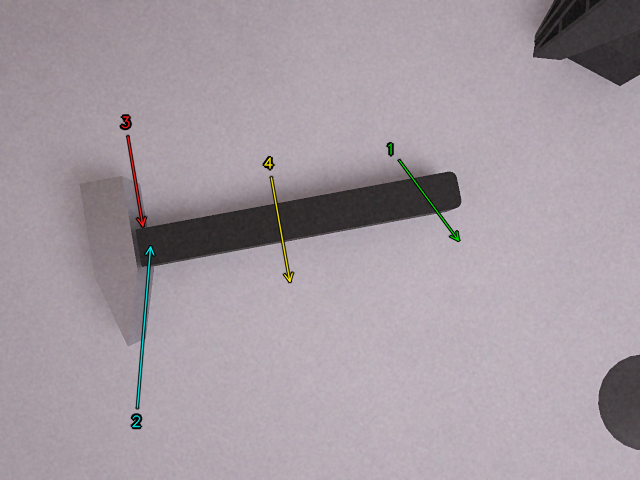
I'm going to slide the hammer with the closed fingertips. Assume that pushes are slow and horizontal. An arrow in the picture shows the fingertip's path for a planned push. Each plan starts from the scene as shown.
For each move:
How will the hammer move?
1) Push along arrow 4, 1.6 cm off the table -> It slides, and turns clockwise by about 30° (seen from above).
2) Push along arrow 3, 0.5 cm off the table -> It slides along with almost no turn.
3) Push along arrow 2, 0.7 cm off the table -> It slides along with almost no turn.
